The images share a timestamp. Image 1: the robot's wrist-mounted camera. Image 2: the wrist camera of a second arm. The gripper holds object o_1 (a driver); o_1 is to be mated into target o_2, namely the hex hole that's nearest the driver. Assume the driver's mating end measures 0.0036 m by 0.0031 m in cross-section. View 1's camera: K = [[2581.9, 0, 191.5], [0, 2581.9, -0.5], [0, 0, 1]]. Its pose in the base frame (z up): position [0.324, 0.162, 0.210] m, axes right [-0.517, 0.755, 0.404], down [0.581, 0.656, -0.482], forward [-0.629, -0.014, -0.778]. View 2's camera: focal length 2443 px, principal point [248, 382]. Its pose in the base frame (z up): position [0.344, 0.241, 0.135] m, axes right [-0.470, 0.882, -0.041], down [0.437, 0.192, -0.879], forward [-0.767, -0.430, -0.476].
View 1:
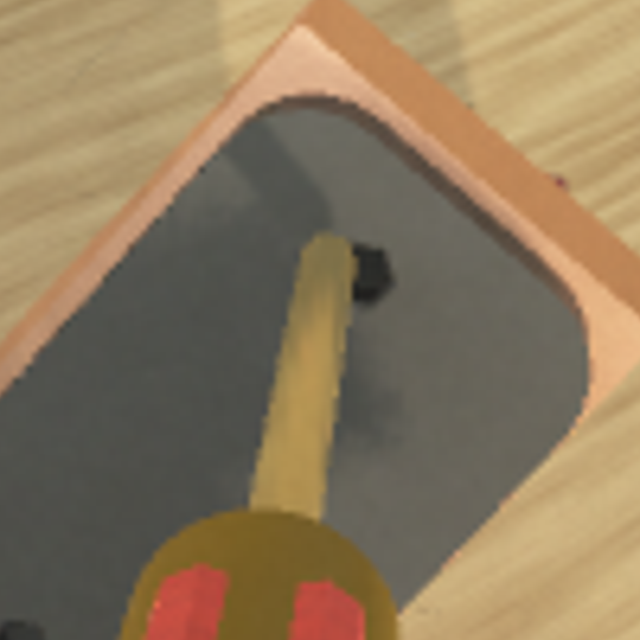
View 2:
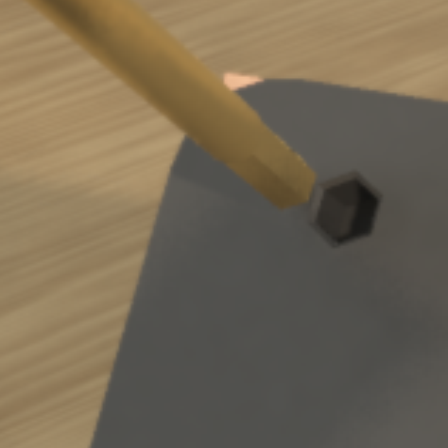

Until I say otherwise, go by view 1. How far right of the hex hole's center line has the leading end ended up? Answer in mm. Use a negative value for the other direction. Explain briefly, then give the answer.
Leading end at [329, 256], hex hole at [359, 275]
Gap along the axis ≈ 2.9 mm
Pushed straight in, it lands at [333, 246]
Its miss has a component of 26.9 px left
Scale that way ≈ 15.12 px/mm
Offset = 26.9 / 15.12 = 1.8 mm
Answer: -1.8

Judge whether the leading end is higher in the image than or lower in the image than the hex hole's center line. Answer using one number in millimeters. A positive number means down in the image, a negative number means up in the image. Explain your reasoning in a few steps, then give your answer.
Leading end at [329, 256], hex hole at [359, 275]
Gap along the axis ≈ 2.9 mm
Pushed straight in, it lands at [333, 246]
Its miss has a component of 28.6 px up in the image
Scale that way ≈ 14.76 px/mm
Offset = 28.6 / 14.76 = 1.9 mm
Answer: -1.9

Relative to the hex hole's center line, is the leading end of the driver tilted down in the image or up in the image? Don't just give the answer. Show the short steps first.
Leading end at [329, 256]
50 mm back along its center line: [277, 556]
If it were straight, that would be at [232, 515]
The difference has a component of 39.5 px down in the image
At about 20.87 px/mm, that's 39.5 / 20.87 = 1.9 mm
Its back end leans asin(1.9 / 50) = 2° that way, so its leading end points up in the image
Answer: Up

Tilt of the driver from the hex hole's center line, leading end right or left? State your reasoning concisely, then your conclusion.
Leading end at [329, 256]
50 mm back along its center line: [277, 556]
If it were straight, that would be at [232, 515]
The difference has a component of 44.1 px right
At about 21.62 px/mm, that's 44.1 / 21.62 = 2.0 mm
Its back end leans asin(2.0 / 50) = 2° that way, so its leading end points left
Answer: Left

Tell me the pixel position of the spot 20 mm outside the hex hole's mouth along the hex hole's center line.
[333, 359]

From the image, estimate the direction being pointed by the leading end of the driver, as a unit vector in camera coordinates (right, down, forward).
[0.10, -0.18, 0.98]

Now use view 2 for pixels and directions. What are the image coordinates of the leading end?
[290, 183]

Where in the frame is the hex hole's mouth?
[344, 209]

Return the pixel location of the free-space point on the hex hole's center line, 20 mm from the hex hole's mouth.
[213, 103]

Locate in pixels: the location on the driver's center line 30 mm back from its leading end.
[93, 11]

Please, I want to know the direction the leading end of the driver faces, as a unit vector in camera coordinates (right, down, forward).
[0.34, 0.21, 0.92]

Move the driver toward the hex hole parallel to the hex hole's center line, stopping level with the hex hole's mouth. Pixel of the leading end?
[307, 197]

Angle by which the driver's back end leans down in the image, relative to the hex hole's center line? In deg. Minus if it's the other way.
1

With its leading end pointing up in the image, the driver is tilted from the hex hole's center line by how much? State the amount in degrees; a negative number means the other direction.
1
